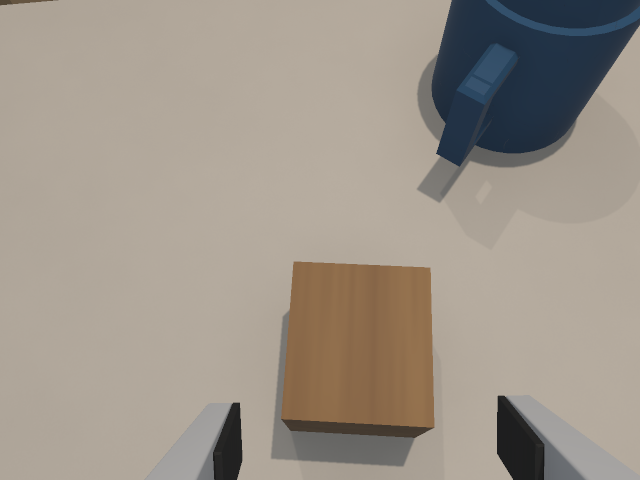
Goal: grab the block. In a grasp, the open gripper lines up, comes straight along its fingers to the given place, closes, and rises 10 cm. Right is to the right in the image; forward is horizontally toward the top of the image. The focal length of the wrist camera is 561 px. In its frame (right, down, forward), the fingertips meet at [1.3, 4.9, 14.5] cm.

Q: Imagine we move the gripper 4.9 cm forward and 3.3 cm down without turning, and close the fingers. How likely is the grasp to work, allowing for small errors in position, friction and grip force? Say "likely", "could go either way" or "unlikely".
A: could go either way
